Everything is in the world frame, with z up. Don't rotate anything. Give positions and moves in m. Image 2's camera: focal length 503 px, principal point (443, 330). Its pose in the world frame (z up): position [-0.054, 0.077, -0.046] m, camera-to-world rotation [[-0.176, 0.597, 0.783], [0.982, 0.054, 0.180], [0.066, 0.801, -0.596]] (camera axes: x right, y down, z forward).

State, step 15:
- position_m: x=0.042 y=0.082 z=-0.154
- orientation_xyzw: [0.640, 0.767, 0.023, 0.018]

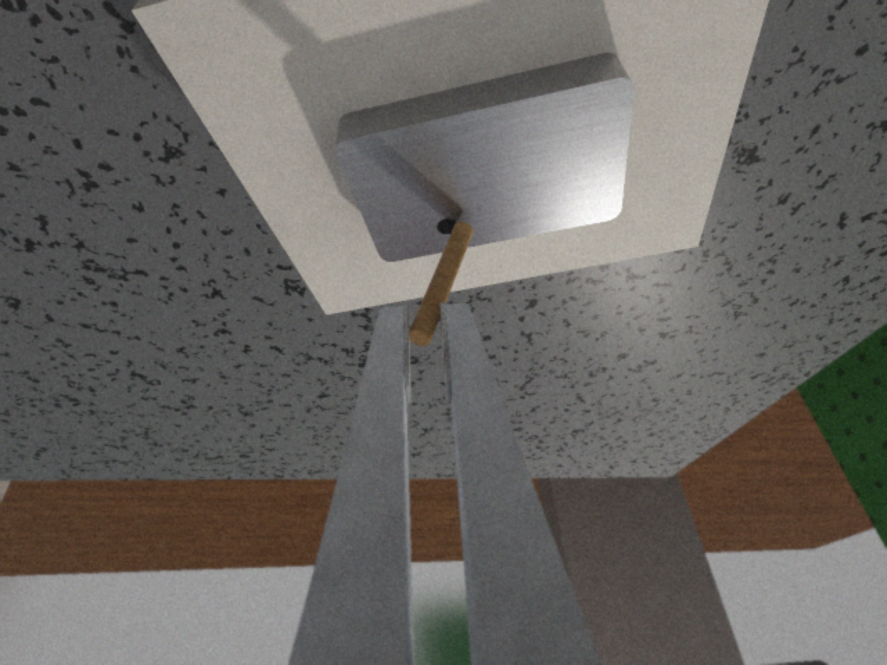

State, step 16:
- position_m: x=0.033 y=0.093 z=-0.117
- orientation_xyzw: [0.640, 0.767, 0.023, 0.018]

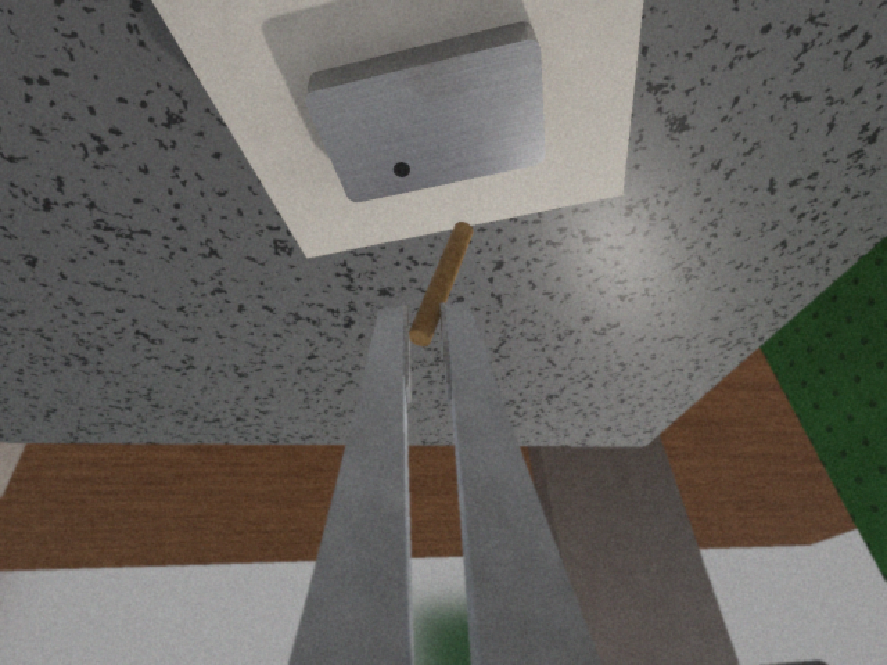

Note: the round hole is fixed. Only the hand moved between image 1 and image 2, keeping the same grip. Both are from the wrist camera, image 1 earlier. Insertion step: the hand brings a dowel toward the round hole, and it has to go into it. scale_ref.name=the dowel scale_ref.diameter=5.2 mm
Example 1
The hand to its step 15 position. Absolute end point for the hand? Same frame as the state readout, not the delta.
x=0.042 y=0.082 z=-0.154
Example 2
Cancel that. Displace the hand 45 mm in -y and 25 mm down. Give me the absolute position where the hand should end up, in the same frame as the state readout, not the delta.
x=0.033 y=0.048 z=-0.142
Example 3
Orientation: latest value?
[0.640, 0.767, 0.023, 0.018]
